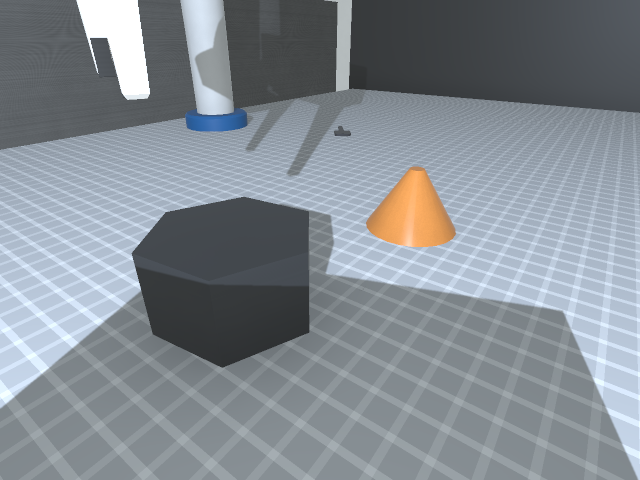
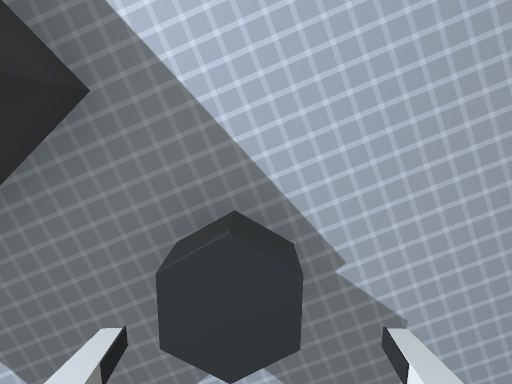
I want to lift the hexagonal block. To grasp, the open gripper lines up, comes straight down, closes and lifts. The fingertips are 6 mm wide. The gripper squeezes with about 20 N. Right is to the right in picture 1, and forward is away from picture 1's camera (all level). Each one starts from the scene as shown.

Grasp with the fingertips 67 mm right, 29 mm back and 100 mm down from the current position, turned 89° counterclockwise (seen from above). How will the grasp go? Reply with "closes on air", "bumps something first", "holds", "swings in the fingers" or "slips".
closes on air

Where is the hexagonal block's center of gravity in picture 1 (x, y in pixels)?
(234, 269)

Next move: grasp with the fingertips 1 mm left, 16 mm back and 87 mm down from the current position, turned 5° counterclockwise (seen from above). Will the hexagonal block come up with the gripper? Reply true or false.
false

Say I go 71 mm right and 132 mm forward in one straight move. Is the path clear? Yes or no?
Yes

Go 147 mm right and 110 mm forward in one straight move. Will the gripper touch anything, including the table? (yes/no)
no
